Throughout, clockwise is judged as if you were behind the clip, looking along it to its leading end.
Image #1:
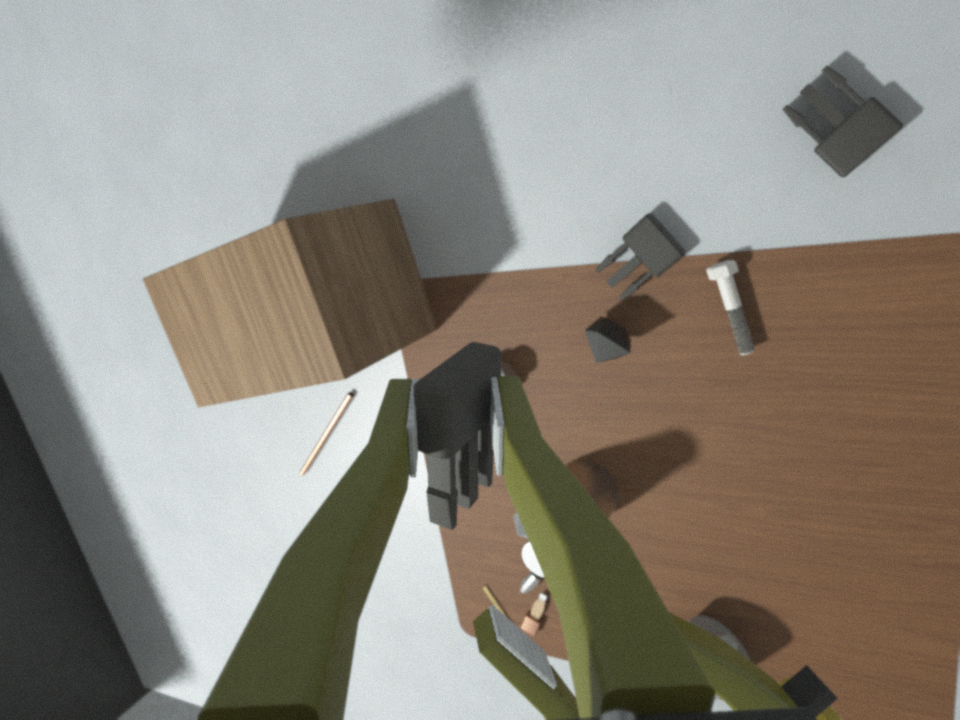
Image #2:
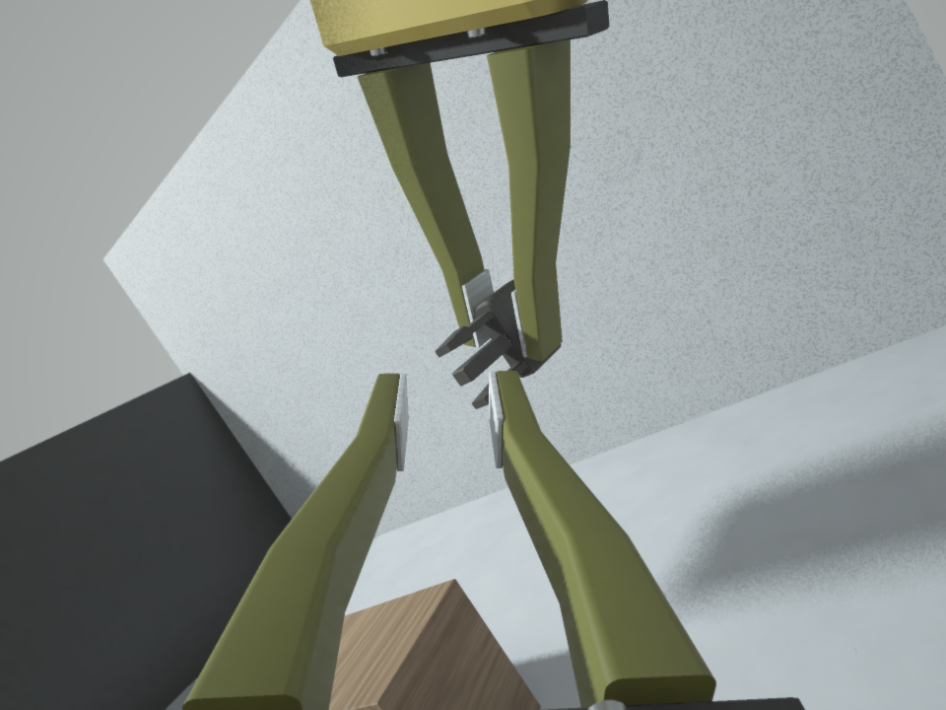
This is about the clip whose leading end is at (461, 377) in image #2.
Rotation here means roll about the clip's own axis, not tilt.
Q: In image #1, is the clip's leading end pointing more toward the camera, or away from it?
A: away
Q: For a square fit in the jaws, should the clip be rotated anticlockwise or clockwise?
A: anticlockwise
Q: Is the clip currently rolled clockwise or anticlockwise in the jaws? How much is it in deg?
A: 30.6° clockwise
